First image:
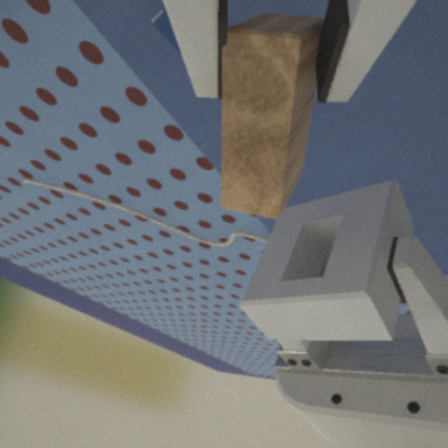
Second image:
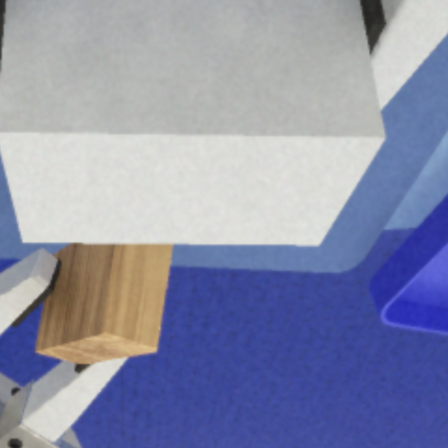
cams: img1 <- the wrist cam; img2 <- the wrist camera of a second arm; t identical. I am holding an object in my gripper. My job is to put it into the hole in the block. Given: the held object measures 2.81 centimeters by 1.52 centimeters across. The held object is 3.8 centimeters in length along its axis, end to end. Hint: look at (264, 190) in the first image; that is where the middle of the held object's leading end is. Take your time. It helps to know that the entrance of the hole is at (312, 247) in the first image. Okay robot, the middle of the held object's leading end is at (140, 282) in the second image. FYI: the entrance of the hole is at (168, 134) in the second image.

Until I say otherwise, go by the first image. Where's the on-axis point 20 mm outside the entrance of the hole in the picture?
(286, 203)
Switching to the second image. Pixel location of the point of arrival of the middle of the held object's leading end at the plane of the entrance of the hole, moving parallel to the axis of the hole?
(151, 181)
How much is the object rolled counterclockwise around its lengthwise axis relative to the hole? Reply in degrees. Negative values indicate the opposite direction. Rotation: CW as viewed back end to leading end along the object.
6
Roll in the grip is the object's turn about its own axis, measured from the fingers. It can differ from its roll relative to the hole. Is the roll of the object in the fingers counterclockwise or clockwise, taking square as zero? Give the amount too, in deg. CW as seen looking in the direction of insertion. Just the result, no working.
20° clockwise
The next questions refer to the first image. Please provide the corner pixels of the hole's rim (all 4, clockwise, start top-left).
(303, 223), (343, 214), (323, 276), (280, 281)
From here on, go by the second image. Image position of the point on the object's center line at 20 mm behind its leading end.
(97, 299)
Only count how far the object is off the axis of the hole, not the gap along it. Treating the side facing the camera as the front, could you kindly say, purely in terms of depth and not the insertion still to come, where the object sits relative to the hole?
In front of it
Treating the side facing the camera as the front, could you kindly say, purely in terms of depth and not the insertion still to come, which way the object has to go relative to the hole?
Toward the back
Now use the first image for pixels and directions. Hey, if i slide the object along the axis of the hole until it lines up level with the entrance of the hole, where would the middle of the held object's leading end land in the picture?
(313, 267)
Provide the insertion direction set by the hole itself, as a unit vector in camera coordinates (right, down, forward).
[0.54, 0.60, 0.59]
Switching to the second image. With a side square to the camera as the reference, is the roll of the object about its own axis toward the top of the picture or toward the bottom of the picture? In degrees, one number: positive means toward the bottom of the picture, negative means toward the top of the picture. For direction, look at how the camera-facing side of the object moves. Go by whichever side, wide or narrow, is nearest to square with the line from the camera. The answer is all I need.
-35
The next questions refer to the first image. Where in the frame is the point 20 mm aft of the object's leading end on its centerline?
(271, 113)
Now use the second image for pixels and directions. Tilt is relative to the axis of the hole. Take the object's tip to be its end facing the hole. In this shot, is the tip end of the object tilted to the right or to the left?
It's tilted to the right.
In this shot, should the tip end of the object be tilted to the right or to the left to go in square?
It should be tilted to the left.
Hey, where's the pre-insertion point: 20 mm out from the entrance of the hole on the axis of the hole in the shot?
(158, 209)
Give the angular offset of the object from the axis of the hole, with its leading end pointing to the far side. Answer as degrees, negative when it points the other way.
-13
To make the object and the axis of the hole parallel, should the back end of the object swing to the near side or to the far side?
Near side
